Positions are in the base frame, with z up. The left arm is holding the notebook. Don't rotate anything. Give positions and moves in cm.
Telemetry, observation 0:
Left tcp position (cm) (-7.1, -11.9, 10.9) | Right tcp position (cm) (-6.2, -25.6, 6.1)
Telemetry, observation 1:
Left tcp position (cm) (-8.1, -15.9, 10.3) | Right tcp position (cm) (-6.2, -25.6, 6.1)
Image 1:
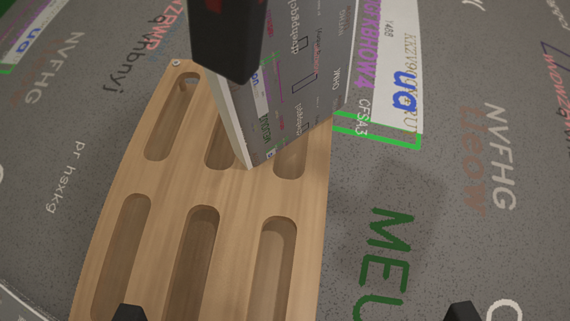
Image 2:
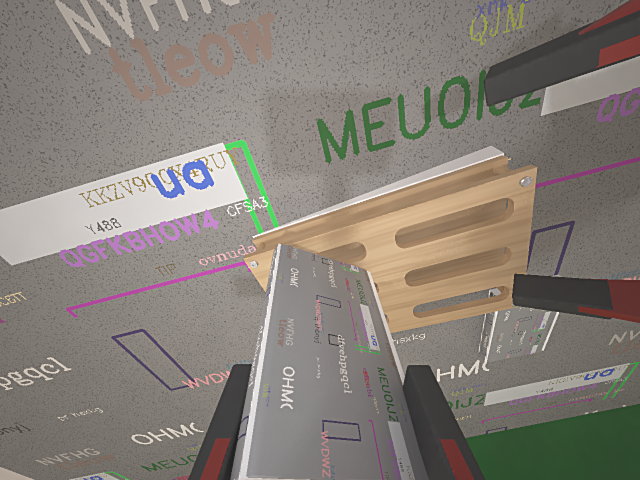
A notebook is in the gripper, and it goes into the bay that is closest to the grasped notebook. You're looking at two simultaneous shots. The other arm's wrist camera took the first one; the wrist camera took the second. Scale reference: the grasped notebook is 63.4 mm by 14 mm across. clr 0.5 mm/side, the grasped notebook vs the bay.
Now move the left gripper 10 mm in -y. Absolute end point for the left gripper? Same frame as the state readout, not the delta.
(-8.1, -16.9, 10.3)

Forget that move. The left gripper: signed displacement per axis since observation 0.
(-1.0, -4.0, -0.6)
